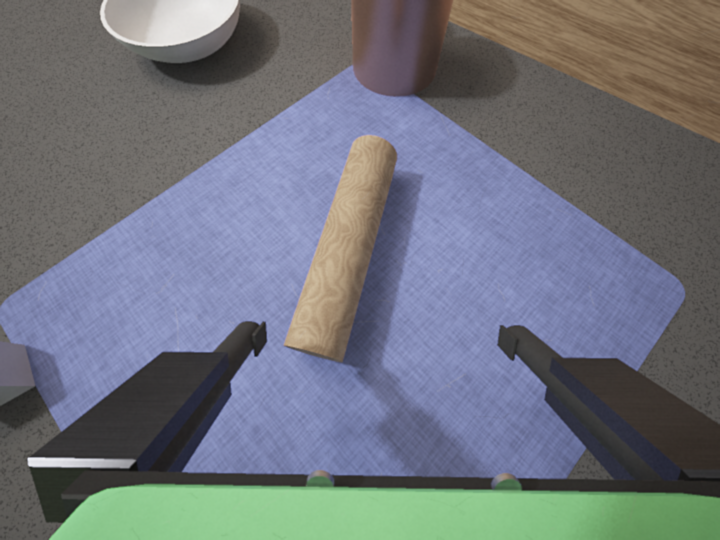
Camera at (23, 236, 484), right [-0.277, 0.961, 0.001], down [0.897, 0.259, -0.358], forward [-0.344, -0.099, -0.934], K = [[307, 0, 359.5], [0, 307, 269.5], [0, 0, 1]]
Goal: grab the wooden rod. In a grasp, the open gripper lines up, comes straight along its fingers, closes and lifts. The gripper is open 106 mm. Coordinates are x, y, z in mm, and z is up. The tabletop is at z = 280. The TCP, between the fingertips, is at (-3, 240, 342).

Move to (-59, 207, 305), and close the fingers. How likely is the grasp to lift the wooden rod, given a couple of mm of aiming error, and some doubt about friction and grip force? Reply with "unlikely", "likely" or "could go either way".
could go either way
